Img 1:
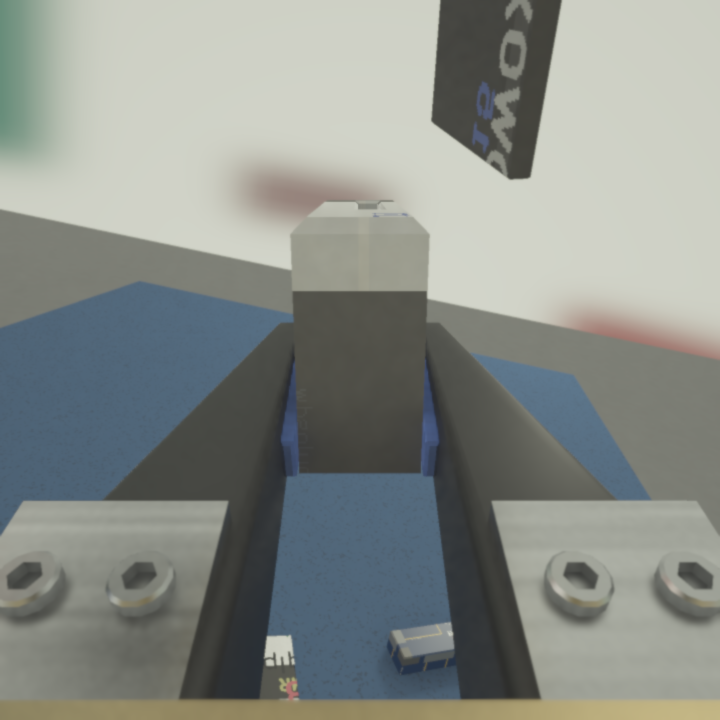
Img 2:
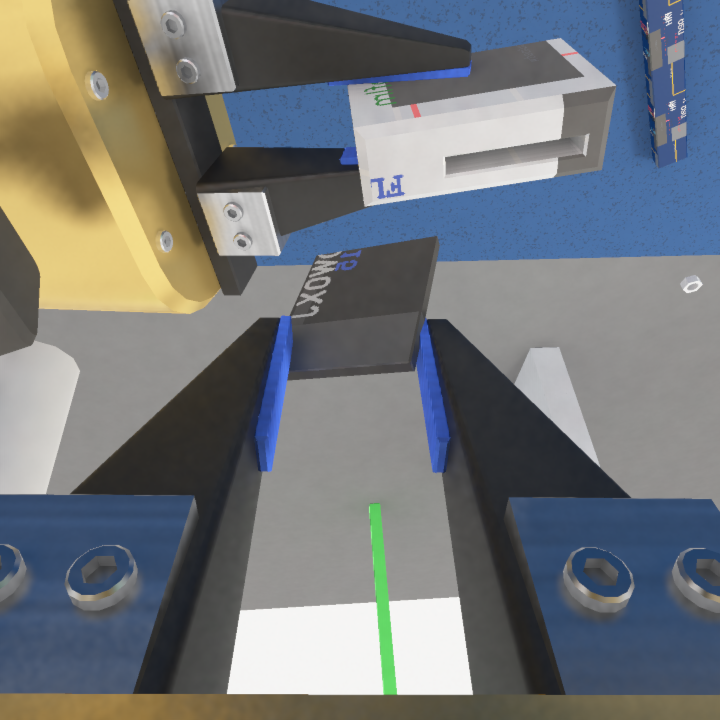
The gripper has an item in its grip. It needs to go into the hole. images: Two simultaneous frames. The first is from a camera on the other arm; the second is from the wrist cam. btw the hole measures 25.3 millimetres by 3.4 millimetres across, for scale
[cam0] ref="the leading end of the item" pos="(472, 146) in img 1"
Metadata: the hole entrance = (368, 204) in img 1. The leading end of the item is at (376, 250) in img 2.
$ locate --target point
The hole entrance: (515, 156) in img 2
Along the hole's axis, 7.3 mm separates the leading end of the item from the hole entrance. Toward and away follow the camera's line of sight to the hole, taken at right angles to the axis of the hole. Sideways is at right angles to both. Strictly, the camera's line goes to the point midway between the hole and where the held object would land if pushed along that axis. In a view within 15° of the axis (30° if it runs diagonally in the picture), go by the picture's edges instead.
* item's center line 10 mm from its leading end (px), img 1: (485, 39)
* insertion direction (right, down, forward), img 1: [0.00, 0.95, 0.31]
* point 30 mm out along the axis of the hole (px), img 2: (570, 245)
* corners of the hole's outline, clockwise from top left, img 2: (445, 158), (586, 136), (583, 154), (446, 176)
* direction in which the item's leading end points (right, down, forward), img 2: [0.21, -0.71, 0.68]
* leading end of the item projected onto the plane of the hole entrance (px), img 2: (372, 229)
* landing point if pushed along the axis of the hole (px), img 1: (468, 217)

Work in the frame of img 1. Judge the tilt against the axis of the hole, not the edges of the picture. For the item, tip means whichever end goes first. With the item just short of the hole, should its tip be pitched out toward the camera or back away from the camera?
Out toward the camera

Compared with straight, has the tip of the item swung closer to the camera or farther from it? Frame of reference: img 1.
farther

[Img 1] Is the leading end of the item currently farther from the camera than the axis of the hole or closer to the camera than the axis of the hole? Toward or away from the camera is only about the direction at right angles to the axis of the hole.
closer

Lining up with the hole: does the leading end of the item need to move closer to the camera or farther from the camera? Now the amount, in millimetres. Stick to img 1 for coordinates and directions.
26.4 mm farther

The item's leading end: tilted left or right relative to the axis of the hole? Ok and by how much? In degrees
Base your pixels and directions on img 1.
2 deg left

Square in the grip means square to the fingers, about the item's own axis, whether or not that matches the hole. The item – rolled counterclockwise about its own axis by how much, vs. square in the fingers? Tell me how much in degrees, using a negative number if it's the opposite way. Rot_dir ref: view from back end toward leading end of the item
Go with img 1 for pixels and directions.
19

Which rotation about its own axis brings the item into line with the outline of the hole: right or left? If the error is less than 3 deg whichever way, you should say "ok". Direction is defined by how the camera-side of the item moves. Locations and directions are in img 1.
left

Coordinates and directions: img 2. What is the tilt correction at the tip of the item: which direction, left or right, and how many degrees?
Left, 16°

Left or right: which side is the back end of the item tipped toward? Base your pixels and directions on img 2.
Left
